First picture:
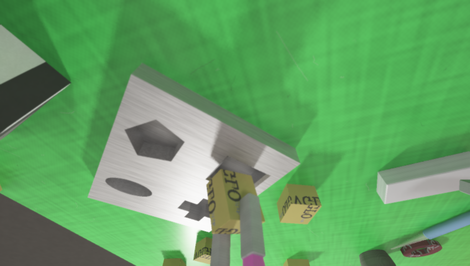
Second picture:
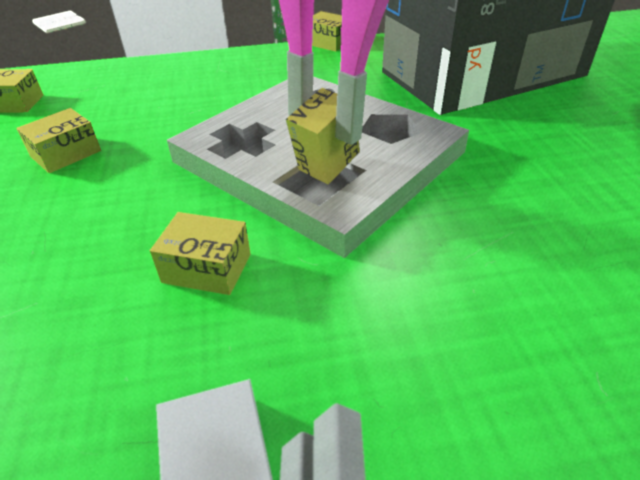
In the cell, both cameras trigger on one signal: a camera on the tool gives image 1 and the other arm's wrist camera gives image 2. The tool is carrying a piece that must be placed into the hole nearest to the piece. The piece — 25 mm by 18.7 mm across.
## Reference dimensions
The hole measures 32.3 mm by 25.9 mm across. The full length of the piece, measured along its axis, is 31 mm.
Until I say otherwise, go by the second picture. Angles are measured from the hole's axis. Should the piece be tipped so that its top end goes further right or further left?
right

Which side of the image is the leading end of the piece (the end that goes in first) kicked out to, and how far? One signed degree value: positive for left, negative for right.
-7.3°

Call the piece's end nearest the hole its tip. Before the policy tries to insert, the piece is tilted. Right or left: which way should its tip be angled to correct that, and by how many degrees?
Left, 7.3 degrees

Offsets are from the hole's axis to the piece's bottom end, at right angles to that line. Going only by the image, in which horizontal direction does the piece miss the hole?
Rightward

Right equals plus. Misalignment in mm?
4.8 mm

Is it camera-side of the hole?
No.

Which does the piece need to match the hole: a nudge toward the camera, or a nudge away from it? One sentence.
It needs a nudge toward the camera.

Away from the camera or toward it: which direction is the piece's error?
Away from the camera.

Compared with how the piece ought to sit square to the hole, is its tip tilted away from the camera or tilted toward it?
Away from the camera

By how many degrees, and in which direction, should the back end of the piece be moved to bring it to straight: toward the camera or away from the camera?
11.1°, away from the camera
